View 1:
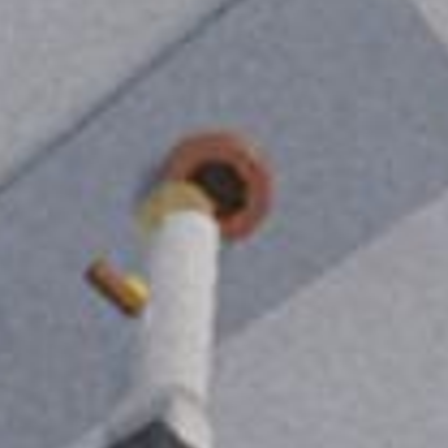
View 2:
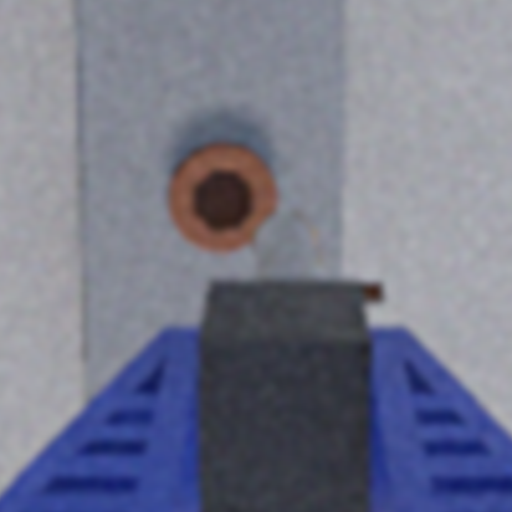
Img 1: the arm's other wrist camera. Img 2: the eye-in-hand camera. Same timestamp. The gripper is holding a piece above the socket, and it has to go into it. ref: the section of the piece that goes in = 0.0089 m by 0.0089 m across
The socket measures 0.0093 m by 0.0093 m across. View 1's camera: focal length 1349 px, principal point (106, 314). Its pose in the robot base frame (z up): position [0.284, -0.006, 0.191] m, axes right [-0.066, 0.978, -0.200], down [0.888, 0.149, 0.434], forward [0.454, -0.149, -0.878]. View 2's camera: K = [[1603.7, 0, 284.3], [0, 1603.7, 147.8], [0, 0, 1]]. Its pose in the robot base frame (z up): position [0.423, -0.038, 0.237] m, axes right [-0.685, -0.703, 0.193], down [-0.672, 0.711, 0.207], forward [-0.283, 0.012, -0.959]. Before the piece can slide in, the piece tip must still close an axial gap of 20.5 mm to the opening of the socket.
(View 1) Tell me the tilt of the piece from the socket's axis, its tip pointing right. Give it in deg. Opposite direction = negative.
-8

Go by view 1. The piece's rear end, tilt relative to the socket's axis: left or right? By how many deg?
Right, 8°

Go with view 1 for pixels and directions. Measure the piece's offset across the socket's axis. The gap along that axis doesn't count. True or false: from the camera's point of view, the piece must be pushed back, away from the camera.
True

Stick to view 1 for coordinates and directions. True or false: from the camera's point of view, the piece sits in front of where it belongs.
True

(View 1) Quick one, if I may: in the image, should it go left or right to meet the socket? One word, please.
right

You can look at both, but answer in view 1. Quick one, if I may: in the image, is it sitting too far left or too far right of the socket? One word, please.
left

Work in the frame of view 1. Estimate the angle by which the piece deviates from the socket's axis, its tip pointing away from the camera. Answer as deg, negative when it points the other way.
-8

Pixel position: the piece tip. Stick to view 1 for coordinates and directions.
(177, 211)

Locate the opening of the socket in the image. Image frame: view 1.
(214, 192)

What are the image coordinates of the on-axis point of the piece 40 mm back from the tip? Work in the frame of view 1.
(155, 408)

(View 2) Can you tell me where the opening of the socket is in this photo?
(224, 199)

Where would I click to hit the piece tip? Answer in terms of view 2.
(284, 243)

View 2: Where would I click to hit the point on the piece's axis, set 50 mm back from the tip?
(284, 349)

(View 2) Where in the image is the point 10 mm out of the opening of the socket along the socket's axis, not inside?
(235, 216)

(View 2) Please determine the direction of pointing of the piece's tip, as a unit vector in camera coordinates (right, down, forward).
[0.00, -0.17, 0.99]

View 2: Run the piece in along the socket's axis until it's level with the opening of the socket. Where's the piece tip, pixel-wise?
(258, 207)

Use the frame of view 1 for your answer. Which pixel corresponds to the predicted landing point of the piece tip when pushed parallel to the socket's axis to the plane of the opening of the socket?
(199, 159)

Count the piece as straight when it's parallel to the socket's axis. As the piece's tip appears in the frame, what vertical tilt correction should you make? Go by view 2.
Tip tilted up

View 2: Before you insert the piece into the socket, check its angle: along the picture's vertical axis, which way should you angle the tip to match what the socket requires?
Up
